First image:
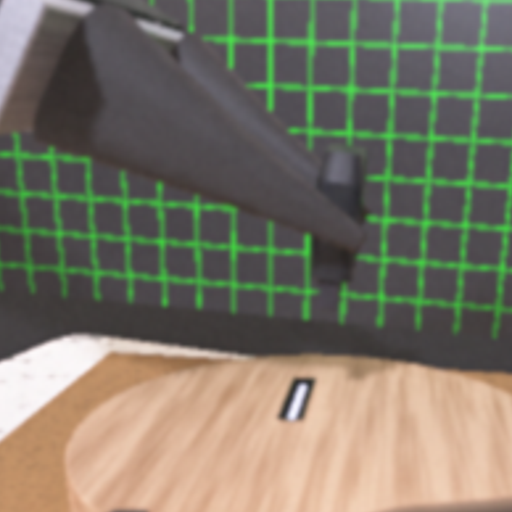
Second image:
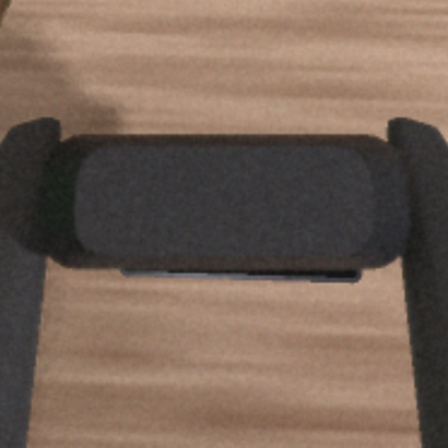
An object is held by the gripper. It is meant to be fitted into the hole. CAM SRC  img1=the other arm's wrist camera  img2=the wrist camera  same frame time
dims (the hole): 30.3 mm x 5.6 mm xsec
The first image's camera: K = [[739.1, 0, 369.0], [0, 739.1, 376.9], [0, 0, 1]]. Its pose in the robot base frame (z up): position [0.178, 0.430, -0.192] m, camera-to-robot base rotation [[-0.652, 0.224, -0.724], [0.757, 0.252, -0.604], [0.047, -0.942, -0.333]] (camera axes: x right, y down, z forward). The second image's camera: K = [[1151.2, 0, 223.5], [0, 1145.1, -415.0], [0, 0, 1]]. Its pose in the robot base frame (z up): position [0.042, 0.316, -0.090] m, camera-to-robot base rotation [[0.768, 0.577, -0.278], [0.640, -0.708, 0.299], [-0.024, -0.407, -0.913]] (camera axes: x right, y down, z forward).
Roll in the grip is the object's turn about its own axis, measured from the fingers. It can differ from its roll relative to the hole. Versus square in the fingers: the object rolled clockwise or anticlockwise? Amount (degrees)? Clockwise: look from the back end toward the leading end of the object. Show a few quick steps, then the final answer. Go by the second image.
Across its leading end, its midline runs from (90, 202) to (357, 202)
Square in the fingers, that would run from (90, 202) to (357, 202)
So it's rolled about 0°
So: 0 deg

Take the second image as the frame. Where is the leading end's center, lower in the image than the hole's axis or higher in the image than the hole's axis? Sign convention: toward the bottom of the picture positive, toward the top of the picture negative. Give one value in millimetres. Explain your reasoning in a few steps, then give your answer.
Leading end at (224, 202), hole at (240, 250)
Gap along the axis ≈ 27.5 mm
Pushed straight in, it lands at (228, 185)
Its miss has a component of 64.9 px toward the top of the picture
Scale that way ≈ 8.61 px/mm
Offset = 64.9 / 8.61 = 7.5 mm
So: -7.5

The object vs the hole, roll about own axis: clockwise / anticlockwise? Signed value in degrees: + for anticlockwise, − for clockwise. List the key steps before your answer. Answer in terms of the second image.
Across its leading end, its midline runs from (90, 202) to (357, 202)
Matched to the hole, that would run from (90, 198) to (357, 206)
So it's rolled about 1° anticlockwise
So: 1

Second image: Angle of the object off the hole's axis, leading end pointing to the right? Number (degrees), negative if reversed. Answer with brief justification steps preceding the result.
Leading end at (224, 202)
30 mm back along its center line: (224, 200)
If it were straight, that would be at (215, 231)
The difference has a component of 8.2 px to the right
At about 11.39 px/mm, that's 8.2 / 11.39 = 0.7 mm
Its back end leans asin(0.7 / 30) = 1° that way, so its leading end points to the left
So: -1

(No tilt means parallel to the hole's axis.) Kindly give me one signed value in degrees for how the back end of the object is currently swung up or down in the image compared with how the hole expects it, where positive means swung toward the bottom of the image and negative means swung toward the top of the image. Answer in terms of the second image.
-5°
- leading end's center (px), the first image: (330, 294)
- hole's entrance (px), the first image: (298, 397)
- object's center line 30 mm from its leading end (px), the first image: (344, 171)
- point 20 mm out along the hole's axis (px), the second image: (238, 271)
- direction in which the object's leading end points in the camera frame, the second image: [0.00, 0.48, 0.88]
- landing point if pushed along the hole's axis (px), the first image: (327, 396)

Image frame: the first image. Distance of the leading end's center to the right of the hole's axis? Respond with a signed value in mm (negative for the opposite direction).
7.6

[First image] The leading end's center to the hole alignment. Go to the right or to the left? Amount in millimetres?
left, 7.6 mm
